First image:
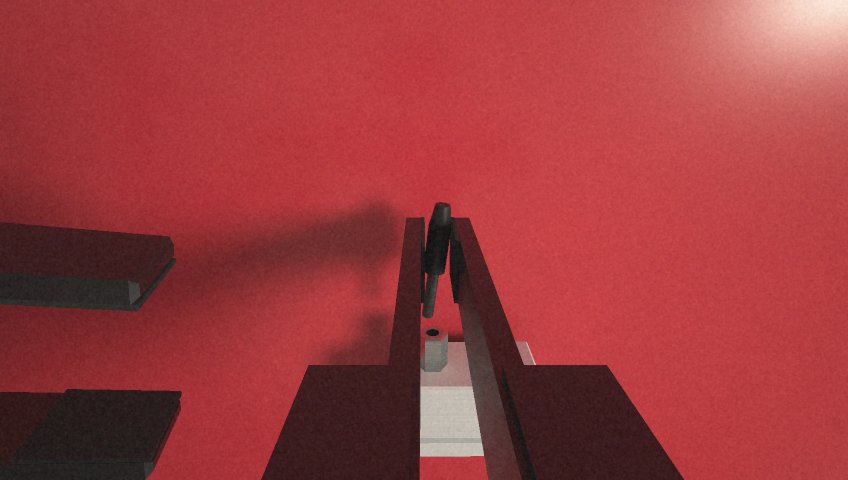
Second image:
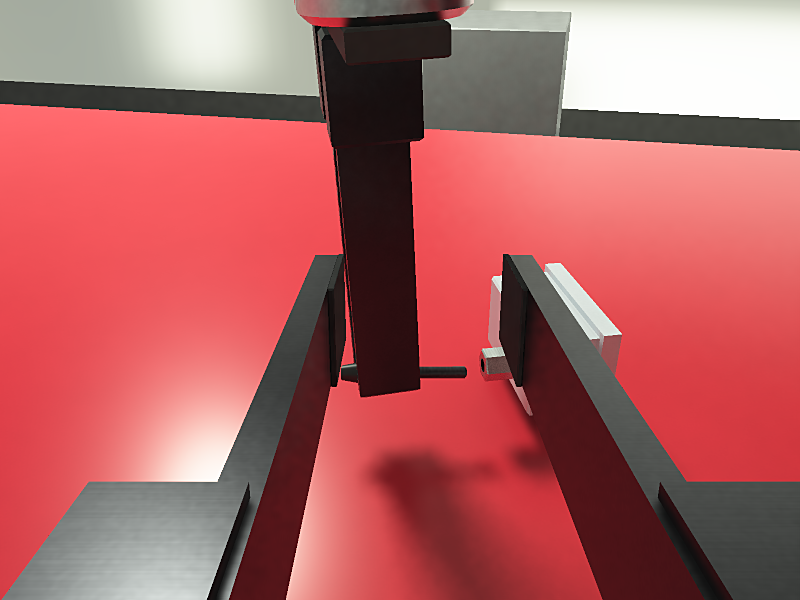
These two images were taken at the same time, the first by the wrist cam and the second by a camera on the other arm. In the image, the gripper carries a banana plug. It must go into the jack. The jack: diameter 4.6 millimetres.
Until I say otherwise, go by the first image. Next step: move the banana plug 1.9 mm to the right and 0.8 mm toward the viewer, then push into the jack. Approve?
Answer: No. Tilt the banana plug's tail end 7° to the left, pivoting on its tip. Then make that move, and push it straight in.
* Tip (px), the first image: (427, 316)
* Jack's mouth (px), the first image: (432, 332)
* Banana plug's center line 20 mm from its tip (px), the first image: (434, 265)
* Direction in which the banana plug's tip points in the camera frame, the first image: [-0.11, 0.91, 0.39]
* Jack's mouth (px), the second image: (482, 365)
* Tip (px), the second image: (466, 372)
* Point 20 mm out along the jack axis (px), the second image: (423, 371)
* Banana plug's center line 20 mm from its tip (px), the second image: (405, 372)
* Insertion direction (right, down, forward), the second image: [0.99, -0.08, 0.14]
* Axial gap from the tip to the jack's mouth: 6.1 mm
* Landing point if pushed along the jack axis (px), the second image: (484, 370)
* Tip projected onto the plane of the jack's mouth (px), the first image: (427, 331)
